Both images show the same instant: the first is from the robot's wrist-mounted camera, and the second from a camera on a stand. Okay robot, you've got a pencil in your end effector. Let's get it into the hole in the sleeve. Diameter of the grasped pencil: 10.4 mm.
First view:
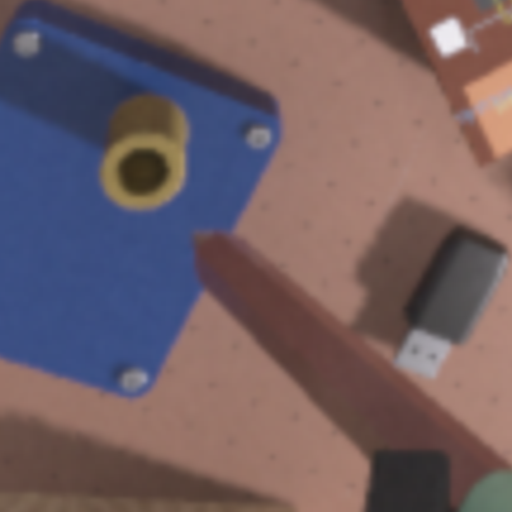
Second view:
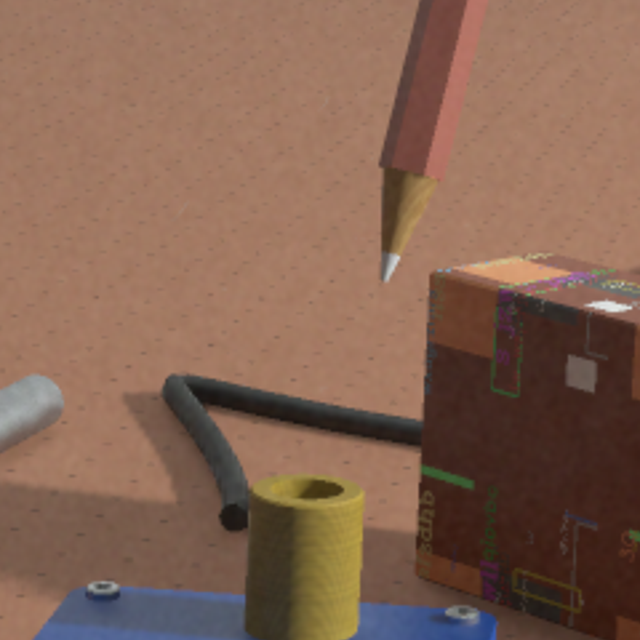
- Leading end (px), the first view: (194, 234)
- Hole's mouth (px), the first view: (142, 172)
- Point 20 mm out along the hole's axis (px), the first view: (137, 215)
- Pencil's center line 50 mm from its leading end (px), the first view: (279, 314)
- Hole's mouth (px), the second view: (307, 489)
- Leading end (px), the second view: (383, 281)
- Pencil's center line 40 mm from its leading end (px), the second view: (446, 32)
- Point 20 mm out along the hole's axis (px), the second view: (312, 363)
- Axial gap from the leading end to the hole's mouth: 32.3 mm
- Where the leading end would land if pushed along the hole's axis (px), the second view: (374, 482)
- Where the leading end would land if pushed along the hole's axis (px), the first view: (196, 162)
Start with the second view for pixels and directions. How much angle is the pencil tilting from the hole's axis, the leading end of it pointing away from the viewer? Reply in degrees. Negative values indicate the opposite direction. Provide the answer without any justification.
-16
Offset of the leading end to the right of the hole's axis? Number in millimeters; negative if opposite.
+10.2
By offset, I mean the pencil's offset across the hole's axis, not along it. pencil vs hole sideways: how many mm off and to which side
10.2 mm, right
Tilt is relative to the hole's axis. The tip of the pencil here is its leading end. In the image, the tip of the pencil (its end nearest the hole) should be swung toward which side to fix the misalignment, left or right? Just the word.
right
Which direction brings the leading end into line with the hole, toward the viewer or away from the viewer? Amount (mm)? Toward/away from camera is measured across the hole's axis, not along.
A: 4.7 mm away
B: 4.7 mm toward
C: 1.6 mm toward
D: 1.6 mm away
B
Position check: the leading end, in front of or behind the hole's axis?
Behind
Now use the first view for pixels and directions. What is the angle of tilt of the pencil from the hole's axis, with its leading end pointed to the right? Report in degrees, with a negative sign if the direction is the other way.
-15
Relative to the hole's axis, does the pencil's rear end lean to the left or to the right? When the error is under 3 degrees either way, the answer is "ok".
Right
